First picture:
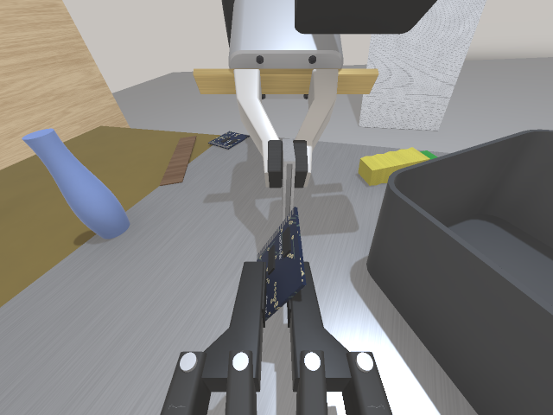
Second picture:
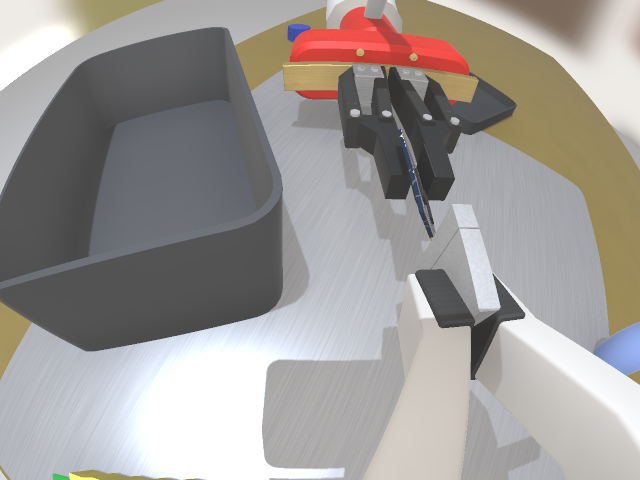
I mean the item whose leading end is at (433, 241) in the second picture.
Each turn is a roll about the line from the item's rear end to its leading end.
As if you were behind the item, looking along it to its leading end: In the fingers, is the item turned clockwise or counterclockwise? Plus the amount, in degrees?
clockwise, 29 degrees
